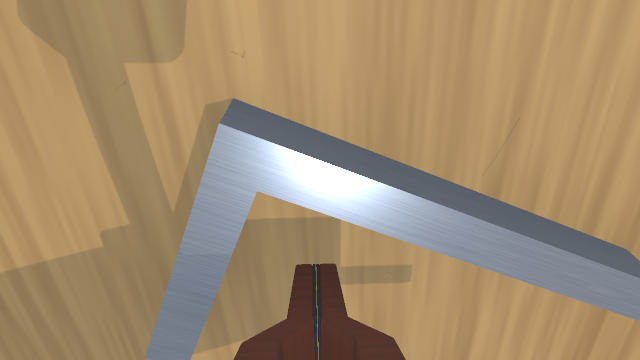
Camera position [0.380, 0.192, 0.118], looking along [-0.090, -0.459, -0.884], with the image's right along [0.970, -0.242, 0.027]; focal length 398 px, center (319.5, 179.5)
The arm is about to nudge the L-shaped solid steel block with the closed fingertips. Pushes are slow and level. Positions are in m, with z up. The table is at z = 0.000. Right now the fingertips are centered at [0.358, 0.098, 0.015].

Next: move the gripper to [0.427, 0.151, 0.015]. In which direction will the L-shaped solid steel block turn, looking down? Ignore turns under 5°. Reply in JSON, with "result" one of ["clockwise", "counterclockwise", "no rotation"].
{"result": "no rotation"}

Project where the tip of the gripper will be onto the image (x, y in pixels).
[519, 90]
